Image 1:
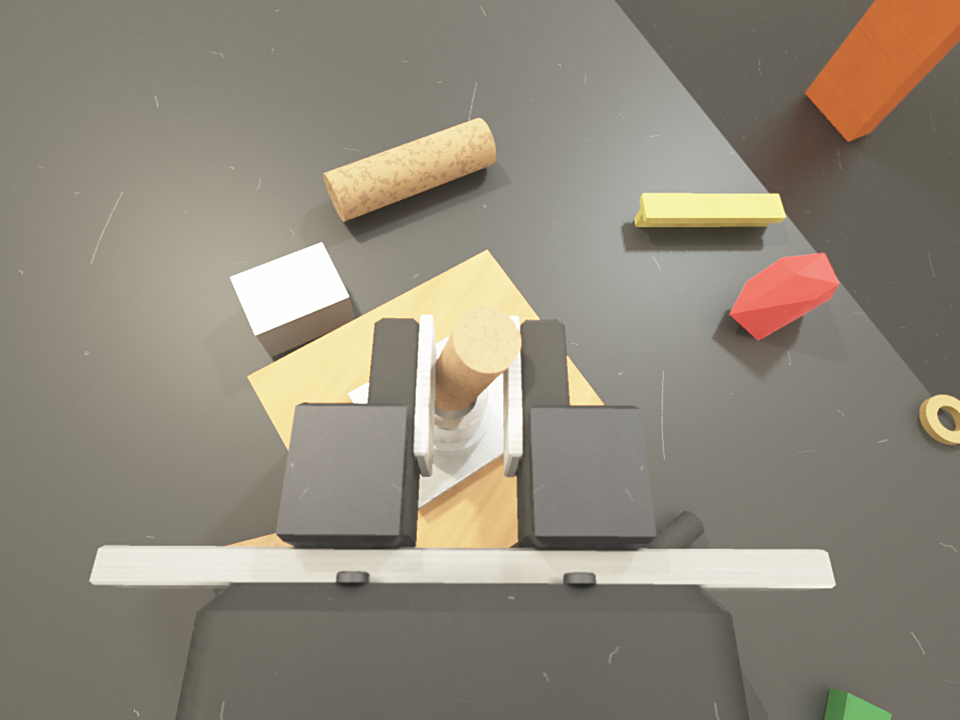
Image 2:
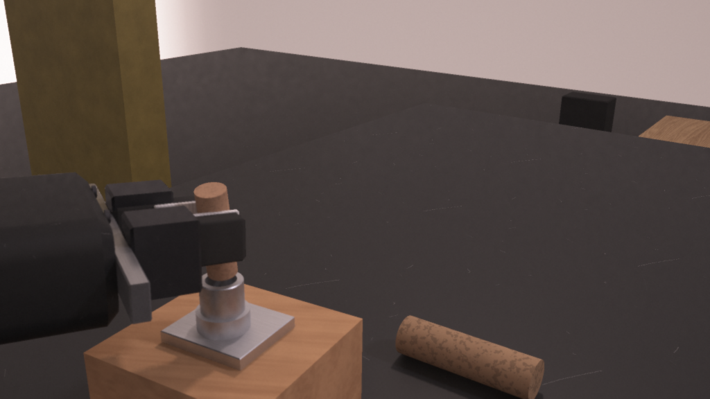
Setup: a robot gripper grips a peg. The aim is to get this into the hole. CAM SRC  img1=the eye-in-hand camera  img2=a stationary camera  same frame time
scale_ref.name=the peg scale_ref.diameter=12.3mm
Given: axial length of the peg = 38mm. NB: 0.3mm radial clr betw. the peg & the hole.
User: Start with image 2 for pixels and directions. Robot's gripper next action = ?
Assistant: Swing the peg's rear end 4.0° right and 8.9° away from the camera, pivoting on its leading end. Move the peg 1 mm left. Then guide it straight in.
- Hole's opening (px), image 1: (451, 393)
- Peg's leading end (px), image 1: (452, 386)
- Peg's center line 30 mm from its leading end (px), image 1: (478, 351)
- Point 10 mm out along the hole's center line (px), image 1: (452, 379)
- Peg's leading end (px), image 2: (222, 271)
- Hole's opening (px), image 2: (221, 279)
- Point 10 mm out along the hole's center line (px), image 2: (219, 256)
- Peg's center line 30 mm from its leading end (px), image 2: (213, 208)
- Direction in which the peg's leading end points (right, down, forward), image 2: [0.03, 0.86, 0.50]
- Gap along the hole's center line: 3 mm
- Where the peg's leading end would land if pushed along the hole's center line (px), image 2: (223, 278)
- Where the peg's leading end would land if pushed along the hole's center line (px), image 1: (451, 390)
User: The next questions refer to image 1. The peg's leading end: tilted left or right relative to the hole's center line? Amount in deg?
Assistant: Left, 8.0°
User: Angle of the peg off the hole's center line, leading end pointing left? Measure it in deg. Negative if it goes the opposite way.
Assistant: 8.0
